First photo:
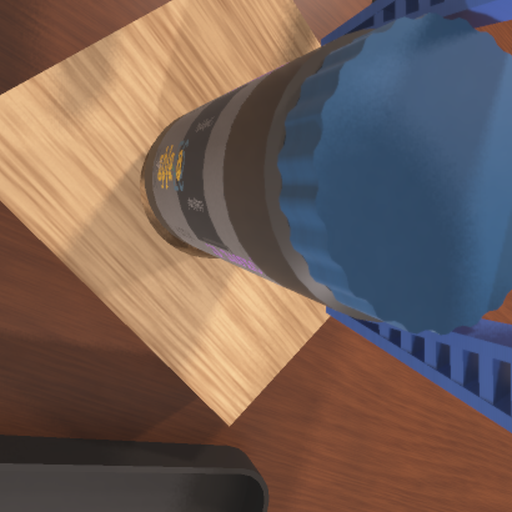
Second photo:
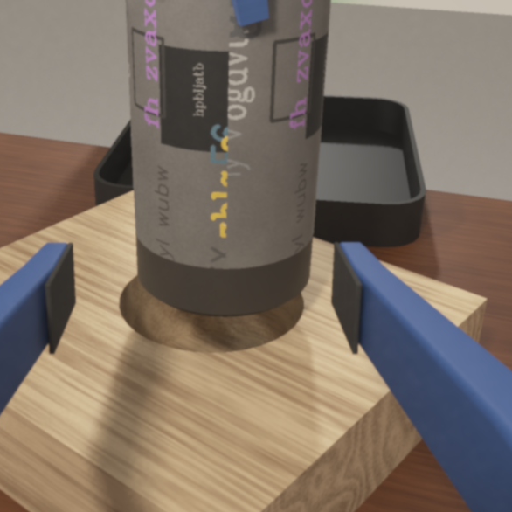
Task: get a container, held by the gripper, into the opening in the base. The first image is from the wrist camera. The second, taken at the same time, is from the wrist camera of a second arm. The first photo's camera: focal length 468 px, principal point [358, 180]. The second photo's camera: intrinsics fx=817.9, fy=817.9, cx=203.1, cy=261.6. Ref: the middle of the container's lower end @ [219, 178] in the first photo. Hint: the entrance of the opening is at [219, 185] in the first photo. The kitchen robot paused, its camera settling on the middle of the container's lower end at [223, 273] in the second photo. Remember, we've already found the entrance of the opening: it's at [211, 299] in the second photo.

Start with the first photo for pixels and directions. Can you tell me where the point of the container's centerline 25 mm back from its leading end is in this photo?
[241, 178]
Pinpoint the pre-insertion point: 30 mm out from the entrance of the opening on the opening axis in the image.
[244, 186]
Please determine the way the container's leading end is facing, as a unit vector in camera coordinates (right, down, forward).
[-0.55, 0.00, 0.84]
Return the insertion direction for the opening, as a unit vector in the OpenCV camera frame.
[-0.55, 0.00, 0.84]
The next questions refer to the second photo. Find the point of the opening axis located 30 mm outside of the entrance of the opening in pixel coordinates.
[212, 218]
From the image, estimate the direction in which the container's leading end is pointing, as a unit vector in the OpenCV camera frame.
[0.00, 0.88, 0.48]
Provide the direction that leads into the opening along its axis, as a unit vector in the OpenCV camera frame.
[0.00, 0.88, 0.48]
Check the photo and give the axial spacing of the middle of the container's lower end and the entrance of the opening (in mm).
11.1
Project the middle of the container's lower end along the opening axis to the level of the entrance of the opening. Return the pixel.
[222, 303]
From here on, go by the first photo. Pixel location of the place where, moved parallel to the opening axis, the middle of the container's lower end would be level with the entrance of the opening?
[211, 178]
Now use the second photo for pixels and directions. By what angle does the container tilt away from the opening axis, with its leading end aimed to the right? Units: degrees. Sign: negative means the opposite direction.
-0.1
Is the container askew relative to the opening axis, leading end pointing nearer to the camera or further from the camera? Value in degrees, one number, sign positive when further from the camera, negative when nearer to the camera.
0.2
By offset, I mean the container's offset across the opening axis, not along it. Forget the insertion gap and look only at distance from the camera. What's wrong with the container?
Too close to the camera.
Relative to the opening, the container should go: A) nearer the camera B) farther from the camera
B
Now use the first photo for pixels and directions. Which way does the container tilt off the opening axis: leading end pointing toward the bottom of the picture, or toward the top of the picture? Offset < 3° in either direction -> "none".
none
